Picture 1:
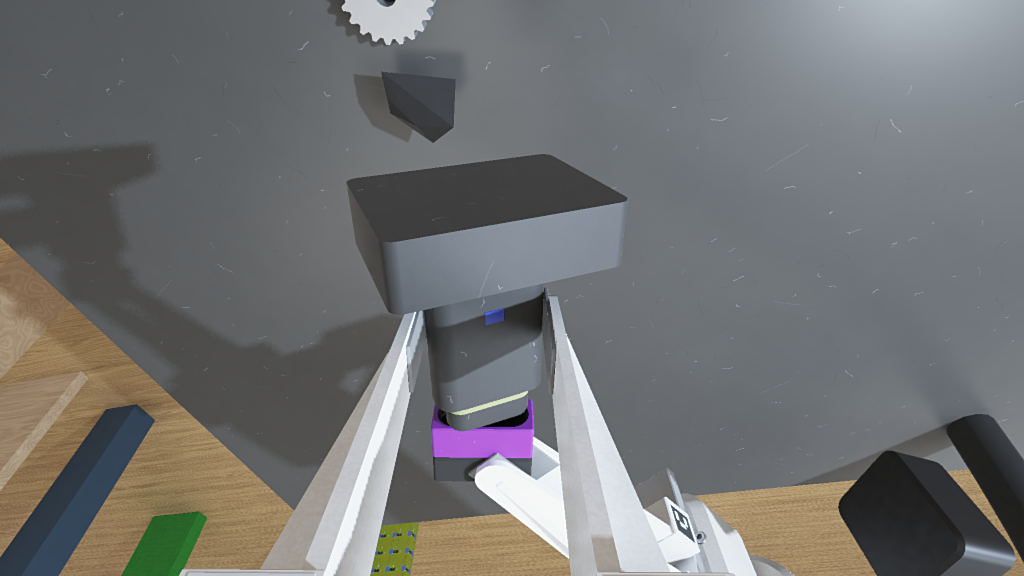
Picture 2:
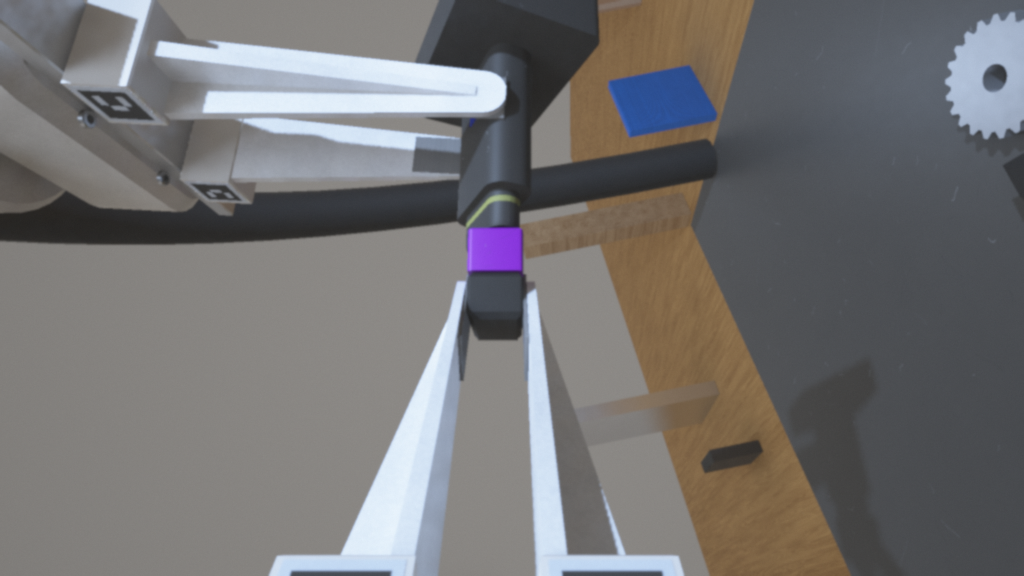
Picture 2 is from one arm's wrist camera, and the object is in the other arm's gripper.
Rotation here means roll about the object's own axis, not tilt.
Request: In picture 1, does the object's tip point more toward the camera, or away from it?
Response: away
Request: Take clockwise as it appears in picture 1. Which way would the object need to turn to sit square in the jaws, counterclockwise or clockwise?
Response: clockwise
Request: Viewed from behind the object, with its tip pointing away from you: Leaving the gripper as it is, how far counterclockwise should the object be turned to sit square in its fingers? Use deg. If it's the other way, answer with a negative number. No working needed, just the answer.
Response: -23.6
